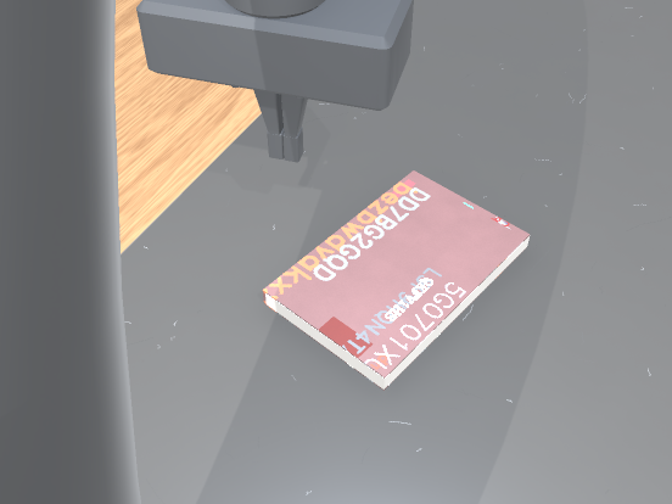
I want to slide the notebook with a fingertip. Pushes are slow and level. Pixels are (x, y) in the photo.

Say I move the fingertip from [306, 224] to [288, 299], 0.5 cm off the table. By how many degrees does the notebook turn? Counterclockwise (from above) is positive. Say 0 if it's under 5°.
13
